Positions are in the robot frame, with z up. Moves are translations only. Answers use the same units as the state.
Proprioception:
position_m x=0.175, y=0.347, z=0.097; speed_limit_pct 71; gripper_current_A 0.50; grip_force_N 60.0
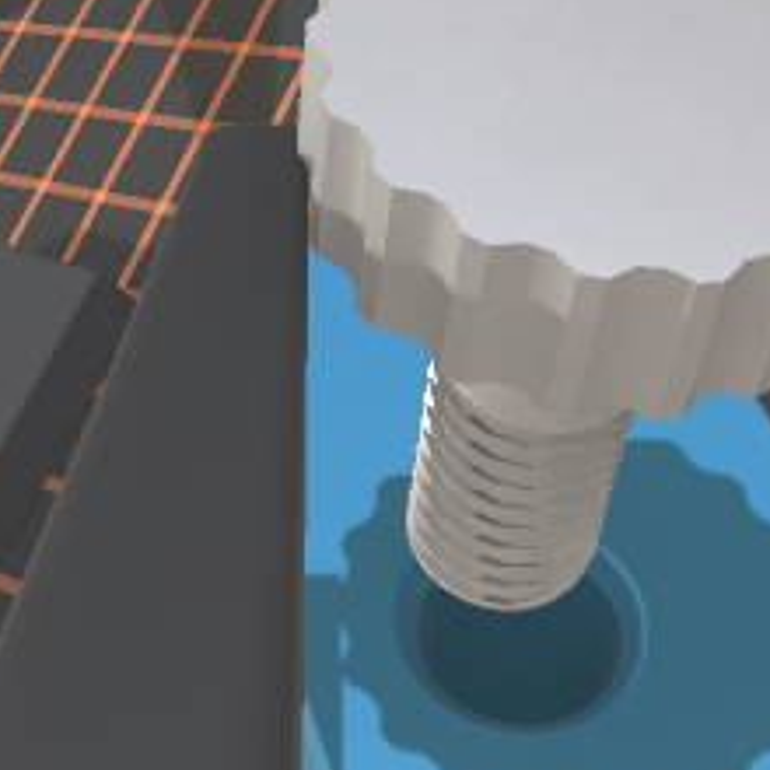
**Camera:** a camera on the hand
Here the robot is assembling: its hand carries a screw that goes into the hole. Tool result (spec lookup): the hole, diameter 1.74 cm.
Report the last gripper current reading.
0.50 A

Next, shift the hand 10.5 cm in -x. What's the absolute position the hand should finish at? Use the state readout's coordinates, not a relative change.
x=0.070, y=0.347, z=0.097
